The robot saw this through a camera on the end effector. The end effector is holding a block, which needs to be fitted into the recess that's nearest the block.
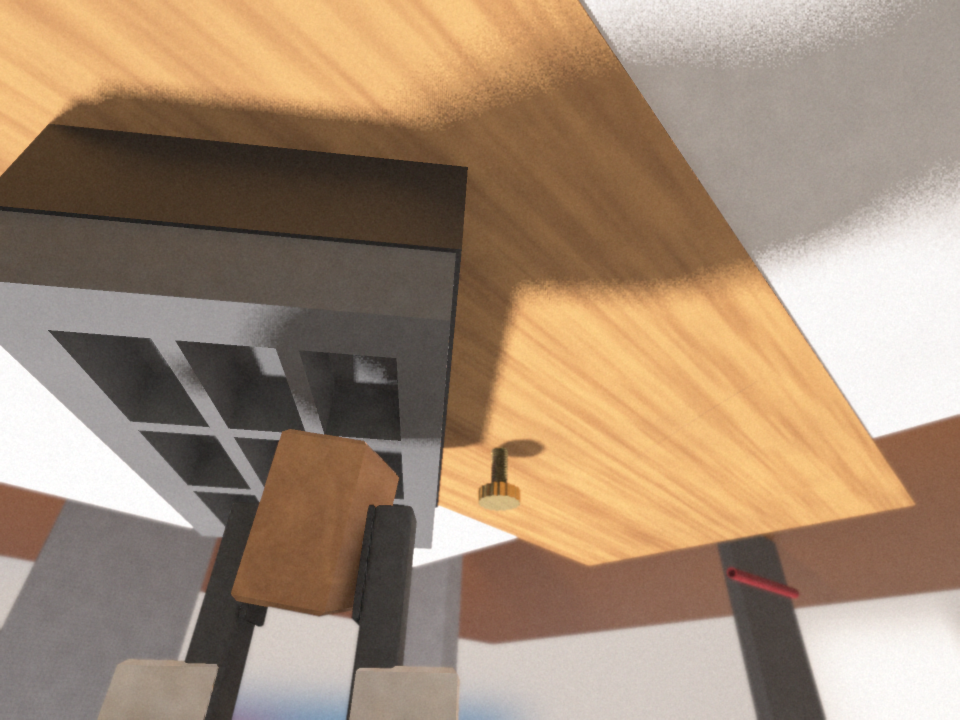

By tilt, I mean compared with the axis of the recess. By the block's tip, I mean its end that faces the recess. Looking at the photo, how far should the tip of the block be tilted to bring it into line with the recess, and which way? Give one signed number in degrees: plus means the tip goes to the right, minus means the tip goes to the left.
-4°
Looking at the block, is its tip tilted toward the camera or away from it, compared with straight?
toward
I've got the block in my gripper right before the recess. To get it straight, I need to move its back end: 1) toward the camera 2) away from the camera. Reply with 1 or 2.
1
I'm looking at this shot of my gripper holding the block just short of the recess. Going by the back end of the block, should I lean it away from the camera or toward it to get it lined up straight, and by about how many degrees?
Toward the camera, 15°
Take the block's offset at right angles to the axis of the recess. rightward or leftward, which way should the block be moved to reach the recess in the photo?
leftward
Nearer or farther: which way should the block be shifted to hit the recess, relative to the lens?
Nearer
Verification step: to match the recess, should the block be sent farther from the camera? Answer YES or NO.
NO
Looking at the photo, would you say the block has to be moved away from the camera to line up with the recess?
No
